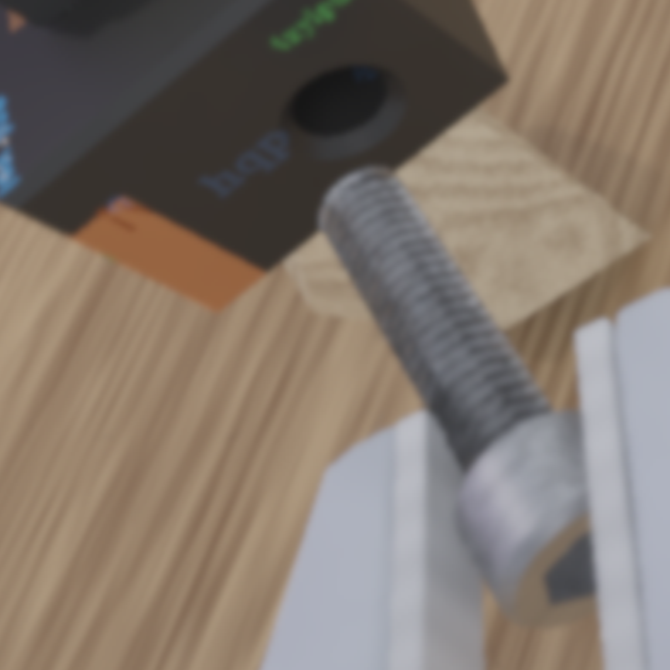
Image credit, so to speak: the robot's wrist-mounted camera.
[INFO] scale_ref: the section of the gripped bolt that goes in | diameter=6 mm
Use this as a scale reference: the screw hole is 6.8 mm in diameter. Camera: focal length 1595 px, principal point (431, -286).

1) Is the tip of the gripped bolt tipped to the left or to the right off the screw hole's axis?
left
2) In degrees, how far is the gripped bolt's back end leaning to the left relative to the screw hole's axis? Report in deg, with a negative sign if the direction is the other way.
-10
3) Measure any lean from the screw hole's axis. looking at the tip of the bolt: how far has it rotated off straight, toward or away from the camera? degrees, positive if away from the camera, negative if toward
+5°
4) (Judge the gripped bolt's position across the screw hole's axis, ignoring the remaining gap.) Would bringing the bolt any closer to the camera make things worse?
Yes
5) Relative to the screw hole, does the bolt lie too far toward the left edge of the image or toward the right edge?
It lies too far toward the left edge.
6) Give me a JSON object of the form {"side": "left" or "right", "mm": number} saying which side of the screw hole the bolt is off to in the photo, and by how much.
{"side": "left", "mm": 0.8}
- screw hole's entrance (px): (343, 112)
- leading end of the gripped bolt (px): (361, 204)
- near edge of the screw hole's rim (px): (332, 80)
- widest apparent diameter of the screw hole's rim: 101 px
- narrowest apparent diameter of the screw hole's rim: 67 px
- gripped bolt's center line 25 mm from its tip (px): (563, 527)
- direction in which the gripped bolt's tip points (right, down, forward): [-0.44, -0.40, 0.80]
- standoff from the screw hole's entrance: 8.4 mm
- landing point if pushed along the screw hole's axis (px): (328, 106)
